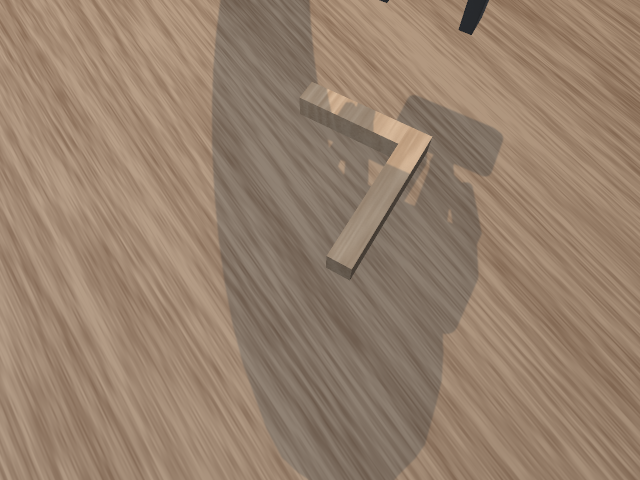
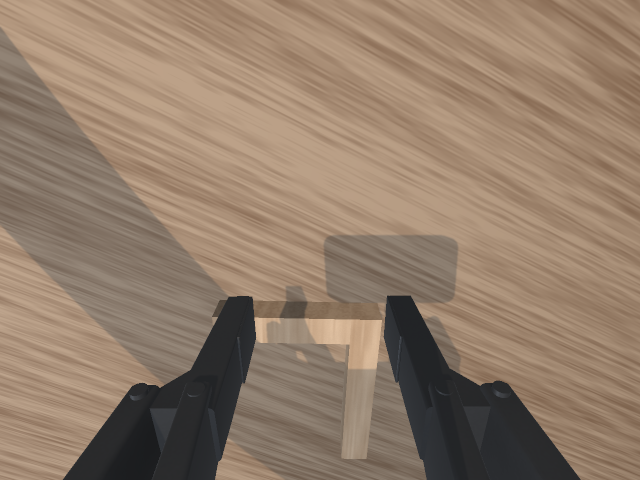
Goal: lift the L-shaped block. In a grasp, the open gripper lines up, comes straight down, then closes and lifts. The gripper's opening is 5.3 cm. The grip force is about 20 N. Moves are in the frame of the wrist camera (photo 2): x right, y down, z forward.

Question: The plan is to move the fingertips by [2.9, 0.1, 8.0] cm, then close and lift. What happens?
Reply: The fingers miss it, and close on air.

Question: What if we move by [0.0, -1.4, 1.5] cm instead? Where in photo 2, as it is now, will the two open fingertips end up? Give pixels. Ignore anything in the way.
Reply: [260, 278] and [378, 278]

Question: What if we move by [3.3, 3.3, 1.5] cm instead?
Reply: [333, 384] and [452, 383]

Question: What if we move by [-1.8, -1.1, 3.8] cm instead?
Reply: [232, 280] and [335, 279]

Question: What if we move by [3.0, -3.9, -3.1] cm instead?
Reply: [329, 215] and [494, 214]

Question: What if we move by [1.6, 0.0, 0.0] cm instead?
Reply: [292, 317] and [423, 316]

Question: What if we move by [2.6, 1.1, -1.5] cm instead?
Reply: [318, 355] and [463, 354]
